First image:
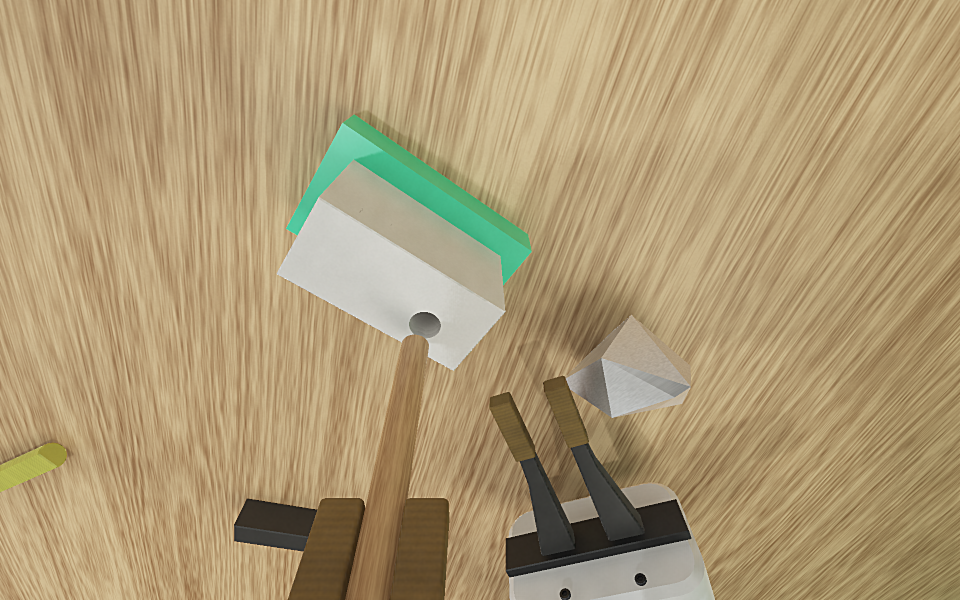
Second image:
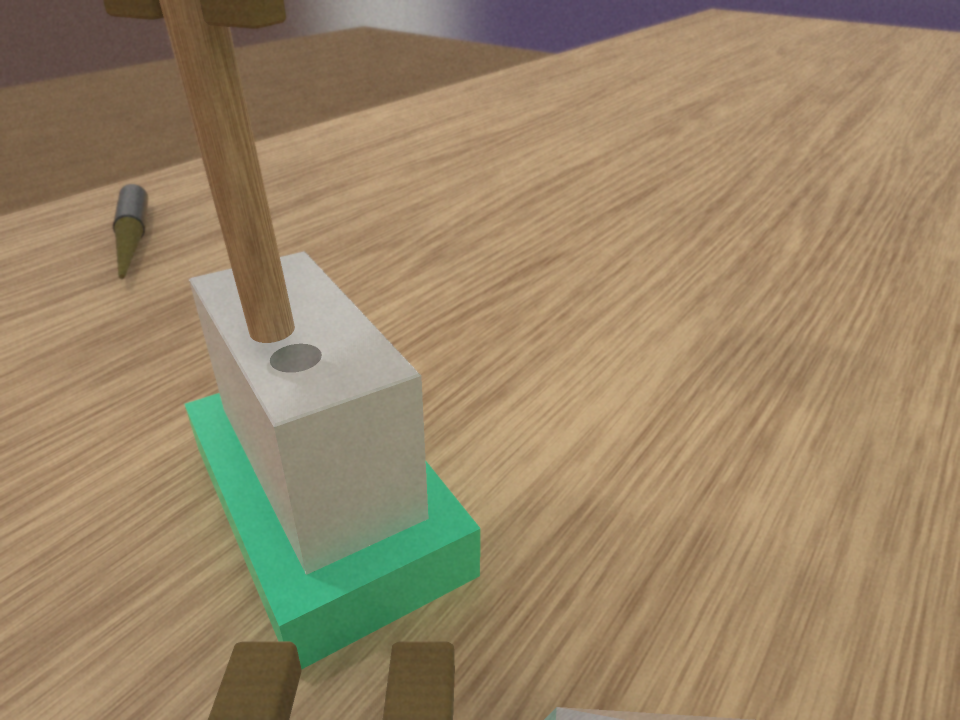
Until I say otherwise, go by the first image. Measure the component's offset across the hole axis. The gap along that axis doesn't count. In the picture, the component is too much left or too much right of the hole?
Too much left

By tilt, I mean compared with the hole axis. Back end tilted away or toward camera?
away

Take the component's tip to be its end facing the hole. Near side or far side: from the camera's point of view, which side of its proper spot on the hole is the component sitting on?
Far side

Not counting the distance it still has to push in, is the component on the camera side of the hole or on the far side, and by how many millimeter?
On the far side, 3.0 mm.
